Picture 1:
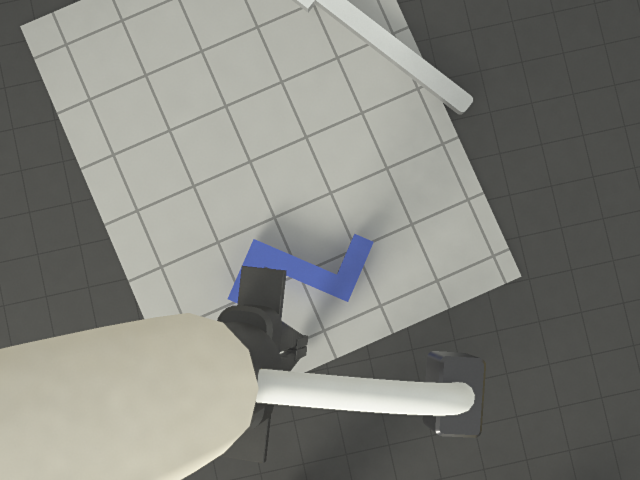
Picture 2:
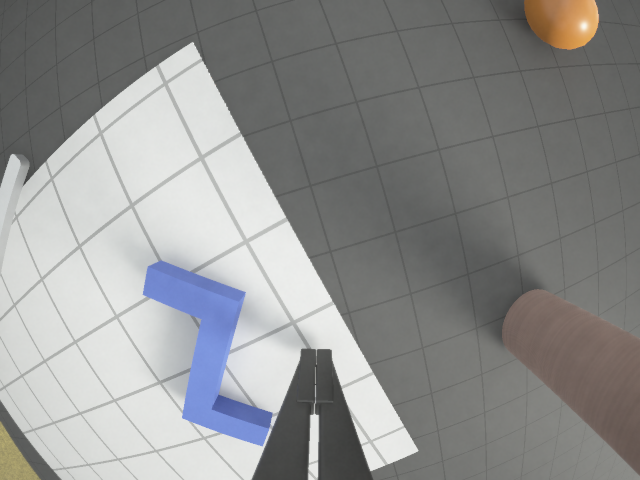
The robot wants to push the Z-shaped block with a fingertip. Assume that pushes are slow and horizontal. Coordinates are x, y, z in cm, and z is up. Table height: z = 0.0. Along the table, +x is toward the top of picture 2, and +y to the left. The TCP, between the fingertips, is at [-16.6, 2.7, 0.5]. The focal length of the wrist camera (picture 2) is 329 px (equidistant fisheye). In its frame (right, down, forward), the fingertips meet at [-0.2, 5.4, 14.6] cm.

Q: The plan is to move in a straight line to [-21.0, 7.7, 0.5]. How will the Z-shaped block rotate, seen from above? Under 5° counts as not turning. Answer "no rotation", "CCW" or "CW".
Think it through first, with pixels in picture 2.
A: The push goes from [316, 355] to [223, 420].
In picture 2, it goes mostly left.
The center of mass is at [210, 361].
The push's line passes below the center of mass.
Pushing left, below the center of mass, turns it clockwise.
Answer: CW

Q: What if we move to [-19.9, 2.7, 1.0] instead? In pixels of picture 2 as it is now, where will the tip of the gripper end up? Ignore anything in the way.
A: [316, 417]

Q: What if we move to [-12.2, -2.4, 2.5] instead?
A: [448, 274]
